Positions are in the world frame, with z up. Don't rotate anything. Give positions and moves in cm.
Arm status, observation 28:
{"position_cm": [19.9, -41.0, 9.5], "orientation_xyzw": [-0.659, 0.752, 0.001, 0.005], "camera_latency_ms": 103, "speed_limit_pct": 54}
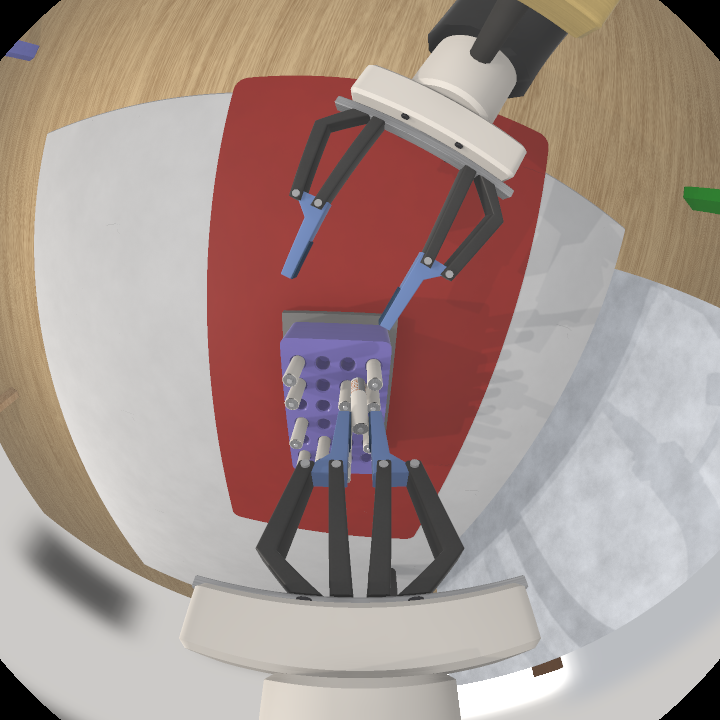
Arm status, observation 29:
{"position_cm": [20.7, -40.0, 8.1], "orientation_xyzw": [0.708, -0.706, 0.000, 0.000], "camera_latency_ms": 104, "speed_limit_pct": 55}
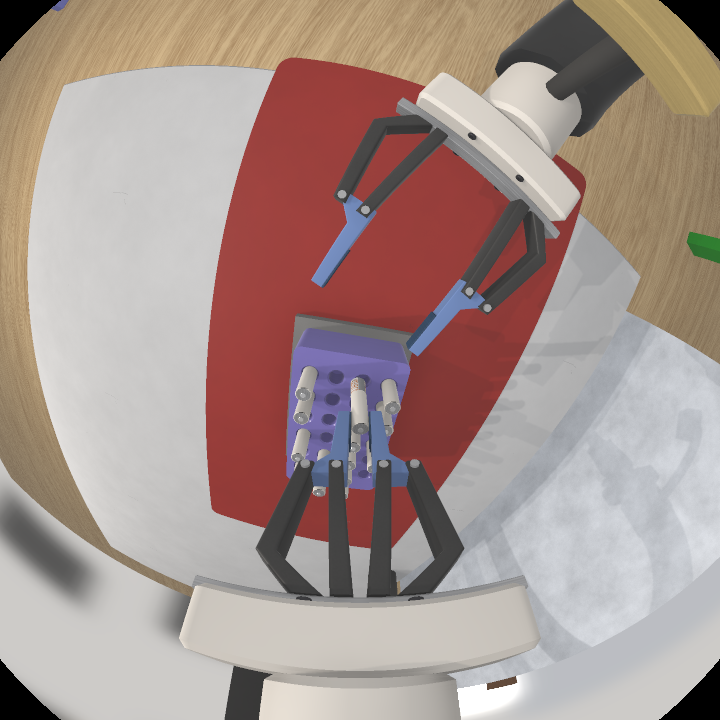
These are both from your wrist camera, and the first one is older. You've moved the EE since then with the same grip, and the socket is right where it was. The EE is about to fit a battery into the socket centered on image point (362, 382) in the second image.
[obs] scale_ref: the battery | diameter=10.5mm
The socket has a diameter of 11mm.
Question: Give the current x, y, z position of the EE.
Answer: [20.7, -40.0, 8.1]

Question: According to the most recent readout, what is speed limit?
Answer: 55%

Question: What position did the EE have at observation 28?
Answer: [19.9, -41.0, 9.5]

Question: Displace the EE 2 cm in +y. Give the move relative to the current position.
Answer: [0.0, 2.0, 0.0]

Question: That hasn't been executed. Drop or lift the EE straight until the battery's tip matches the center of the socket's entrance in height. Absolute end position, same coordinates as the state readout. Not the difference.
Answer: [20.7, -40.0, 7.8]
